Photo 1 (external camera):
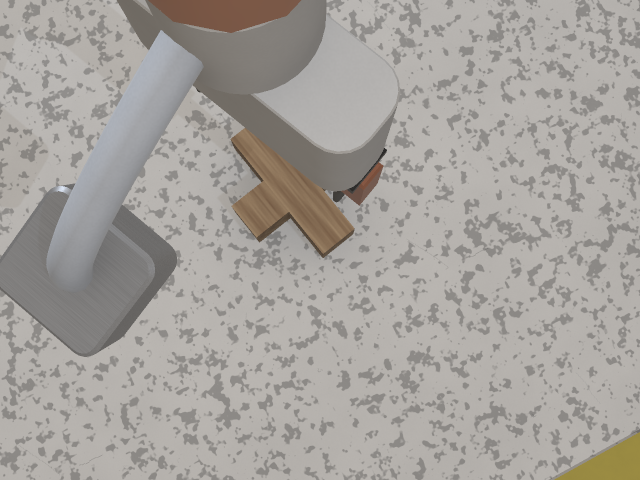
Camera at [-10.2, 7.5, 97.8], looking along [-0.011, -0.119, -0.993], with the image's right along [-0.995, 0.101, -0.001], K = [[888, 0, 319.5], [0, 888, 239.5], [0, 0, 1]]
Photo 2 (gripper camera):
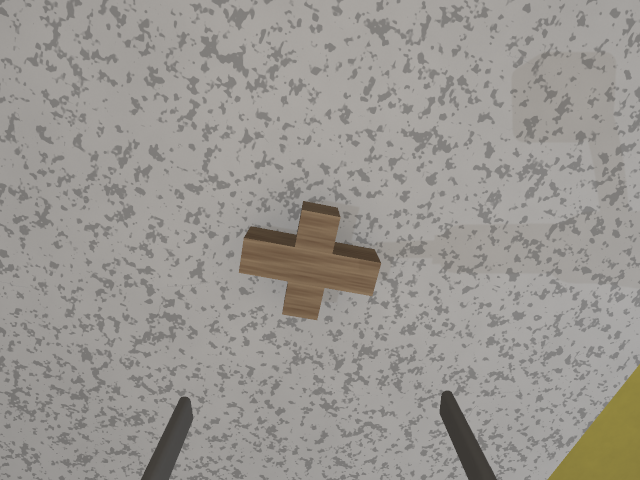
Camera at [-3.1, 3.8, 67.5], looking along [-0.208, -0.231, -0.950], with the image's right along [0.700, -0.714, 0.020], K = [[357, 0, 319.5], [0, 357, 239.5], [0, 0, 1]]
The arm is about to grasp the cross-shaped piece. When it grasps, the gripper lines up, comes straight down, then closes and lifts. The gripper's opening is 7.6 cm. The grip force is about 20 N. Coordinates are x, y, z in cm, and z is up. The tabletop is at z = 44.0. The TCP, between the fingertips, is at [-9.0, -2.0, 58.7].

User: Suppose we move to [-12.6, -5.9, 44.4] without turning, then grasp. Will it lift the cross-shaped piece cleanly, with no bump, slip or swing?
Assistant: No.
